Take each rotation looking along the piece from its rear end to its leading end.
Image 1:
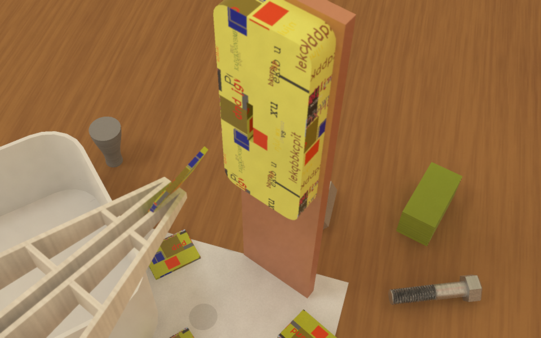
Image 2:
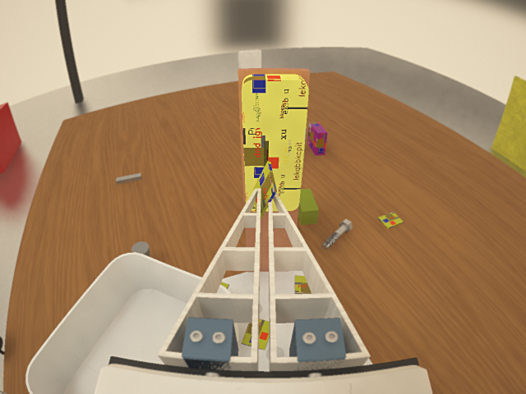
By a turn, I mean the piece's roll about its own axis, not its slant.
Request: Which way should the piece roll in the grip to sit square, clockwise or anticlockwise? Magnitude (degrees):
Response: Anticlockwise, 24°
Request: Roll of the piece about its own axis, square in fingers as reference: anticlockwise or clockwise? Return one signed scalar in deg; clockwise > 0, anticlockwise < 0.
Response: 24
